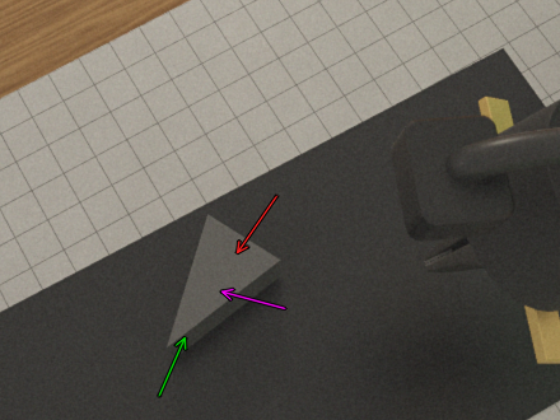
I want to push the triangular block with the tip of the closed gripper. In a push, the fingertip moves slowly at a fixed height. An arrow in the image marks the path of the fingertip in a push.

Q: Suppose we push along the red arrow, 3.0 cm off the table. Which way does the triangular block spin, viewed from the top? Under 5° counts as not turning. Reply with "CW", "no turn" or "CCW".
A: no turn
